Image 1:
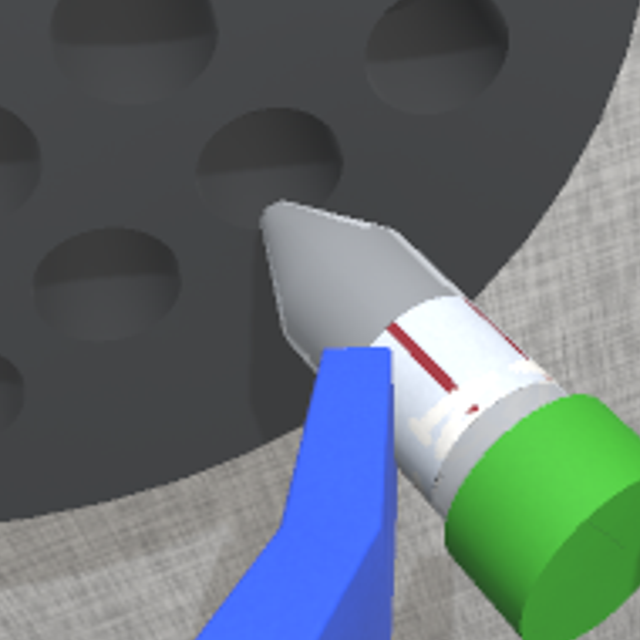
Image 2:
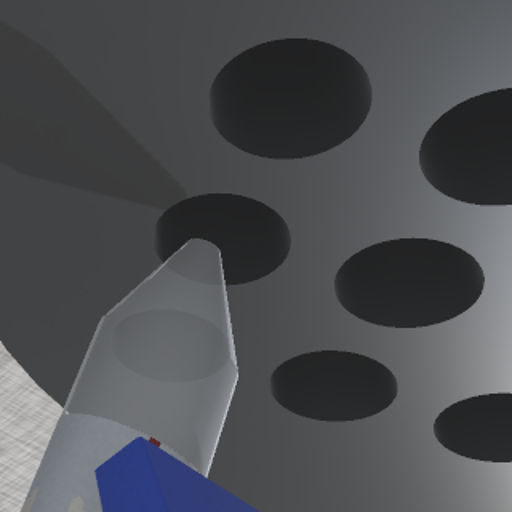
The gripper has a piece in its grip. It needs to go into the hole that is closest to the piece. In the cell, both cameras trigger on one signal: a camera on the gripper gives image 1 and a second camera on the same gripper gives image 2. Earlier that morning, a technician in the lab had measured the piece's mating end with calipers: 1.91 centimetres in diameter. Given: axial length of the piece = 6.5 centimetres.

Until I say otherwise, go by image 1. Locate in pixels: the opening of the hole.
(270, 170)
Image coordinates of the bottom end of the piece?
(276, 216)
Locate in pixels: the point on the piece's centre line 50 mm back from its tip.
(513, 463)
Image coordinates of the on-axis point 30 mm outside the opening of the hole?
(316, 317)
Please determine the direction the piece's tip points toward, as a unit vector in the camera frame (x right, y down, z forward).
[-0.61, -0.50, 0.62]
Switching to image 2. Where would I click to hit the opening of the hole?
(220, 241)
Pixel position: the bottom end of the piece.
(203, 248)
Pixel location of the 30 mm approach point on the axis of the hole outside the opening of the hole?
(226, 416)
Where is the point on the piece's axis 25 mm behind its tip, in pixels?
(147, 403)
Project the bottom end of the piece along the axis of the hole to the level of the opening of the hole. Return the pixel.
(203, 224)
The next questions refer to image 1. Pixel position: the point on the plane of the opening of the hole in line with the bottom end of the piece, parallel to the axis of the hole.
(270, 195)
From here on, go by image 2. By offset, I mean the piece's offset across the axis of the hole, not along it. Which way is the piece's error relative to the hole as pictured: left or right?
Left
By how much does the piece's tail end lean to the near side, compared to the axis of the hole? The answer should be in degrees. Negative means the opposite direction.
-11
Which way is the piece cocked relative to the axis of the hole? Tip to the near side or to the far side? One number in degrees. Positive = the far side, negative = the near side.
-11
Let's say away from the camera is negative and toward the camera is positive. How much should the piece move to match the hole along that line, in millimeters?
-3.4 mm
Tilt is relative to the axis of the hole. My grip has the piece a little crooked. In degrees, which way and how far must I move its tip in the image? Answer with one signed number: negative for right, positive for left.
17°
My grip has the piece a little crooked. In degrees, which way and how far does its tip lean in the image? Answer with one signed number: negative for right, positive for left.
-17°
